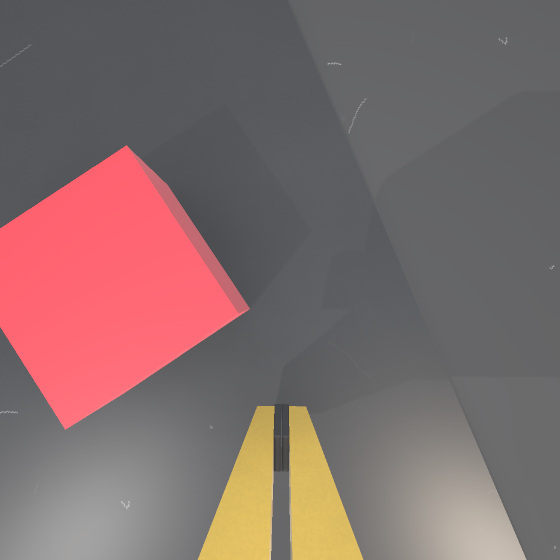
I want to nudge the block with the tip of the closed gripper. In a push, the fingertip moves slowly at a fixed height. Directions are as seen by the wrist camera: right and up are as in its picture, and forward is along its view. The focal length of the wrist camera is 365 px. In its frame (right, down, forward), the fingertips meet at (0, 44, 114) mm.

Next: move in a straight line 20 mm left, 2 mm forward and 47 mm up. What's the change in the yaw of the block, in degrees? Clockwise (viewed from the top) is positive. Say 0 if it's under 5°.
-29
